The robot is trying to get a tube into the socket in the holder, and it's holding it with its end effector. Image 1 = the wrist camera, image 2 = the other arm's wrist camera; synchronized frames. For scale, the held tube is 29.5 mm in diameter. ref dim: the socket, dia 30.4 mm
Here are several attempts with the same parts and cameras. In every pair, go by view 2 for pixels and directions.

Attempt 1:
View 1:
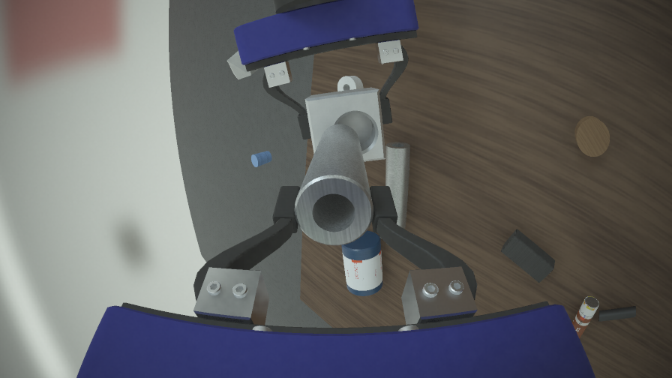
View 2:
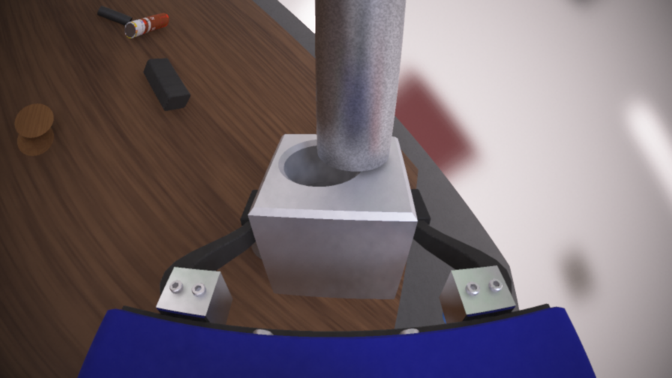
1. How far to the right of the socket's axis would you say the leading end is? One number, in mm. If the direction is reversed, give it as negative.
+13
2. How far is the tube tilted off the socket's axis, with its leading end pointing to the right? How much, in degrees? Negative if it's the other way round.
-1.2
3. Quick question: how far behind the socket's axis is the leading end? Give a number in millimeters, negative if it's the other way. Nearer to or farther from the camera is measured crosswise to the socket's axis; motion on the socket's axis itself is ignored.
+5
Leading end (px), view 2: [353, 150]
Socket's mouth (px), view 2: [321, 159]
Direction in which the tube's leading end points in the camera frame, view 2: [-0.01, 0.78, 0.63]
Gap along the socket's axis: 1 mm

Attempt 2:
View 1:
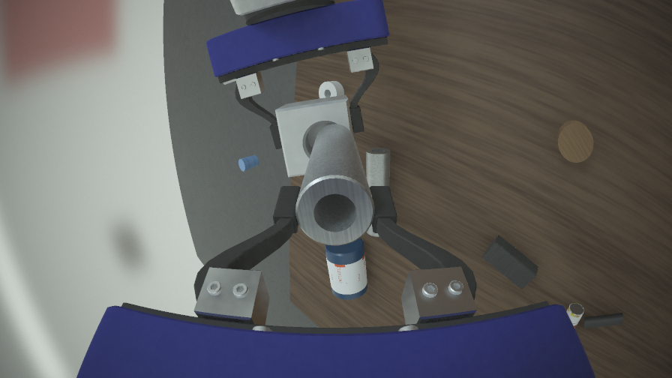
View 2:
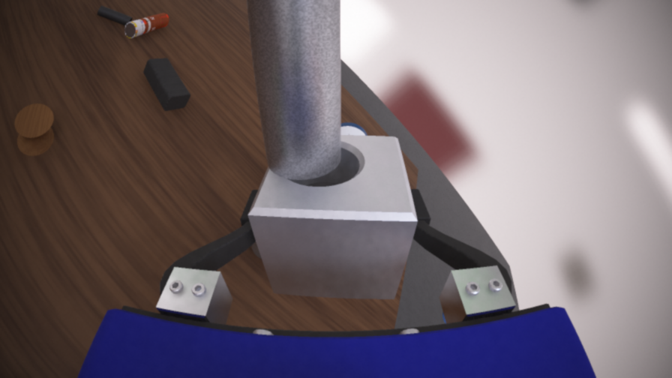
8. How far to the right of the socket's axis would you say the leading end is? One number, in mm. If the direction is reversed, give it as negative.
-7
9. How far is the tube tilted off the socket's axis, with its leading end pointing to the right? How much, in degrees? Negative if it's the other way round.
0.0
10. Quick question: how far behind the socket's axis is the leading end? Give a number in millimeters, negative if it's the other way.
+2
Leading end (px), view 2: [304, 157]
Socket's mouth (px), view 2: [321, 159]
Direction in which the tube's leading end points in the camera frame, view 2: [0.01, 0.78, 0.63]
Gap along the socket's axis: 0 mm

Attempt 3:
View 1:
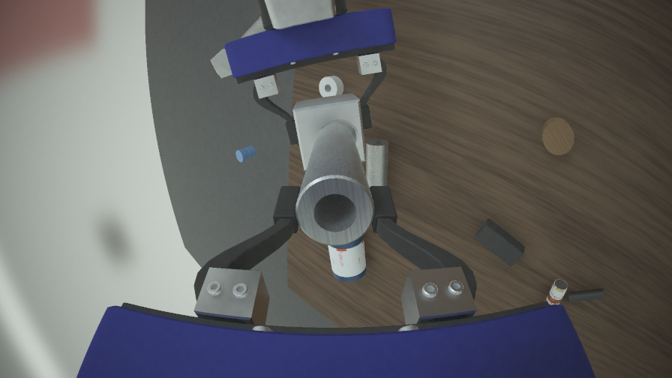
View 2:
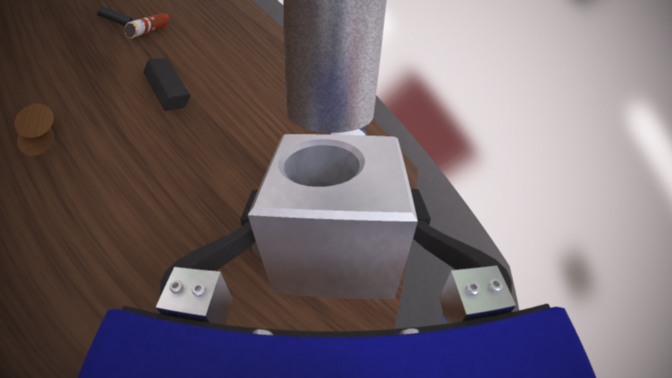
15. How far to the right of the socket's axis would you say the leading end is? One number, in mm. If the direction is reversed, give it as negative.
+4
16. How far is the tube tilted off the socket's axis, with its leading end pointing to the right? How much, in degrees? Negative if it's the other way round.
-2.8
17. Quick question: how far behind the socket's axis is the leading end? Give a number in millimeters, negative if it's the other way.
-4
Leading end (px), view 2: [330, 110]
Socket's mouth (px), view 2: [321, 159]
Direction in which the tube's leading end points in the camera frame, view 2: [-0.04, 0.74, 0.67]
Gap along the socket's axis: 23 mm

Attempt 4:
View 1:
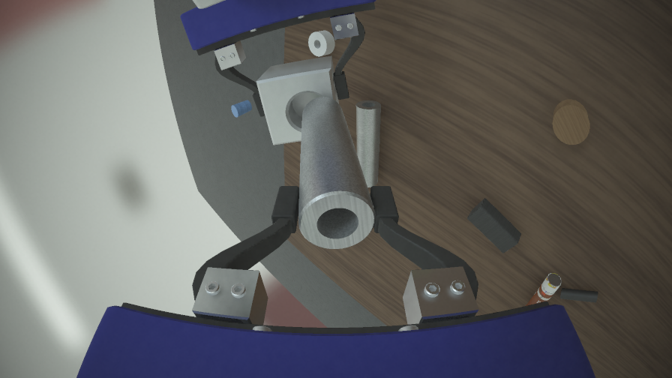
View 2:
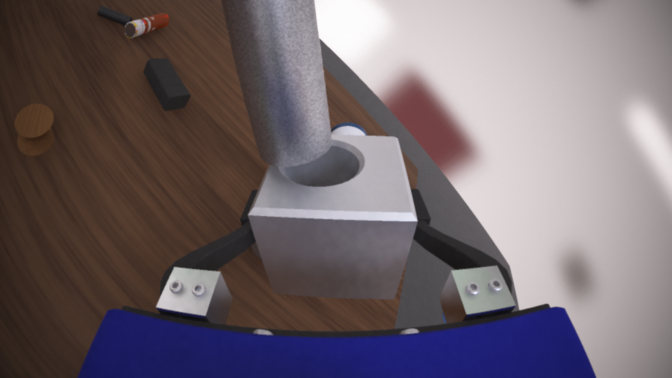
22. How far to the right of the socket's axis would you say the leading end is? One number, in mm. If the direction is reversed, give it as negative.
-10
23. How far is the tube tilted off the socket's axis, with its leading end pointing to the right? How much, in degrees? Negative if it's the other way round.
+5.2
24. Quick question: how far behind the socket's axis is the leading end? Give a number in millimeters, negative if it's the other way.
+4
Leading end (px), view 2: [295, 145]
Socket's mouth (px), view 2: [321, 159]
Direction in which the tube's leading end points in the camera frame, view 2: [0.10, 0.77, 0.64]
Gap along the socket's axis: 5 mm

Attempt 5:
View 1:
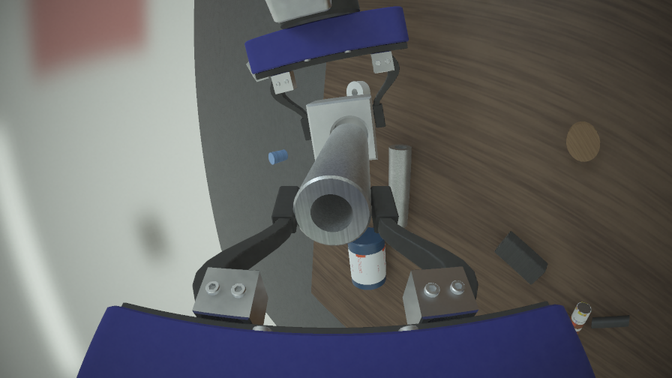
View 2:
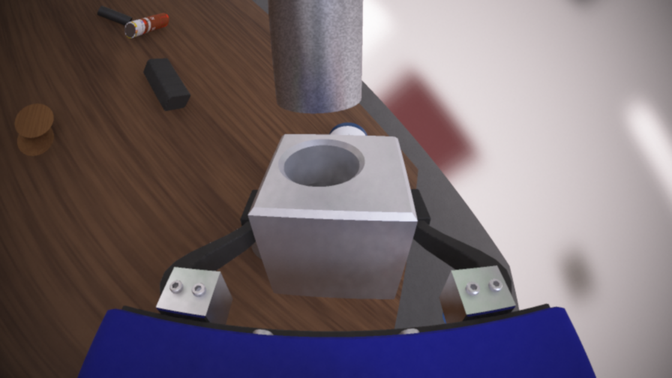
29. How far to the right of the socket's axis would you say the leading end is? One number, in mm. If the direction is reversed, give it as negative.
0
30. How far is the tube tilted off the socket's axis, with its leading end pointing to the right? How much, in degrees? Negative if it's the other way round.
+0.1
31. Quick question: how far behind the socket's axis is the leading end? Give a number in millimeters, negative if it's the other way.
0
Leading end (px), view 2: [318, 97]
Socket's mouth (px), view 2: [321, 159]
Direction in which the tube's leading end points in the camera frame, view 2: [0.01, 0.78, 0.62]
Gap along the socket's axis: 26 mm
